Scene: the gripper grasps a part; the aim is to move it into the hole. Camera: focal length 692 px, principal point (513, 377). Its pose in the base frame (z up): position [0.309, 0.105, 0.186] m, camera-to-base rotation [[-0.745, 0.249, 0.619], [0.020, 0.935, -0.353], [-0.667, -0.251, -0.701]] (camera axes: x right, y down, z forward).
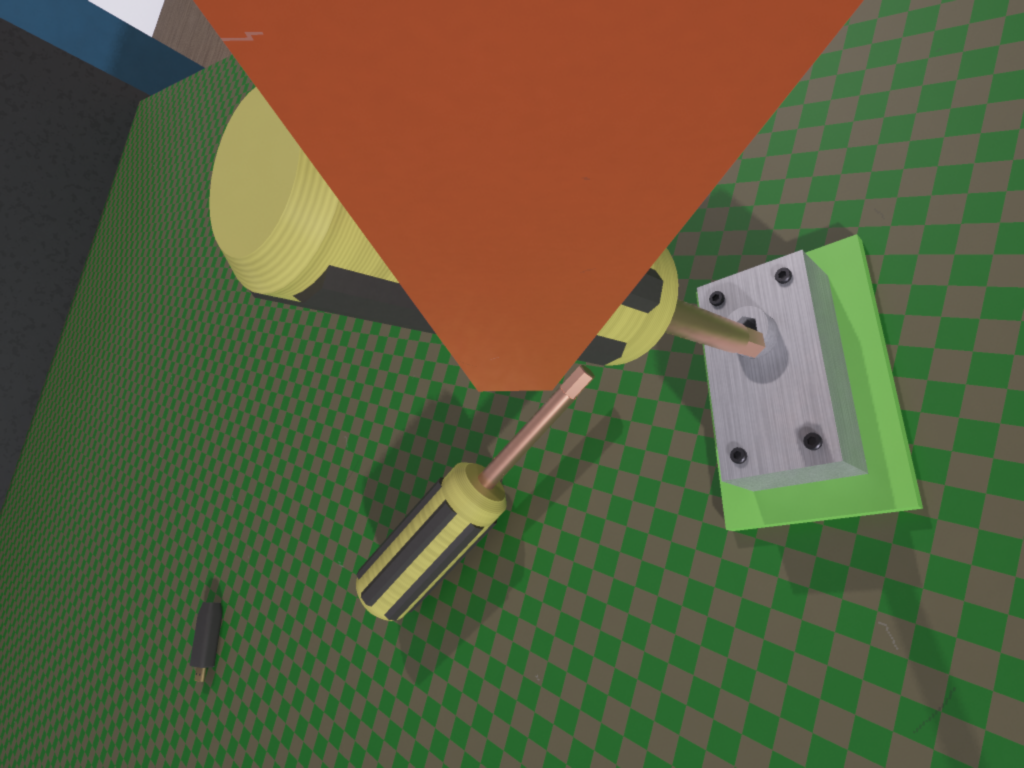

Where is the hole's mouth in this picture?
(744, 328)
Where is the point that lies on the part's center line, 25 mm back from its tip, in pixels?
(703, 327)
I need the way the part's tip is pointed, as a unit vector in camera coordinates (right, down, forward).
[0.66, 0.10, 0.75]
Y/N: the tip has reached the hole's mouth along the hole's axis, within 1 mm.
no
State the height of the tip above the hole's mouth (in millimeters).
9.7
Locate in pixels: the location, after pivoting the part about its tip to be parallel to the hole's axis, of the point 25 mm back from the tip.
(700, 309)
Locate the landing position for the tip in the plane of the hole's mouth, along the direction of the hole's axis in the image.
(769, 355)
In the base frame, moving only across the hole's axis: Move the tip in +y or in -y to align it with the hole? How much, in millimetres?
8.7 mm -y
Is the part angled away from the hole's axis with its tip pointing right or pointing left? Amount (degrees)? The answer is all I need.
0.1° left
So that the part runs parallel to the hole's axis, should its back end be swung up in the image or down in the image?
up
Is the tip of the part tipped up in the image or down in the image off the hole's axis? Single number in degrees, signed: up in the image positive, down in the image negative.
8.9
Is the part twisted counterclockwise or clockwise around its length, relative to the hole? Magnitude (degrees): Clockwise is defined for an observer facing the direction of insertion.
0.0°
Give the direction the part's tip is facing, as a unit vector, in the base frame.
[0.00, -0.15, -0.99]
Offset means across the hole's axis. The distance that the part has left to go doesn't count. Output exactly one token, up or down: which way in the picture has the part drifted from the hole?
down
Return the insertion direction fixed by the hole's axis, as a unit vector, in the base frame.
[0.00, 0.00, -1.00]
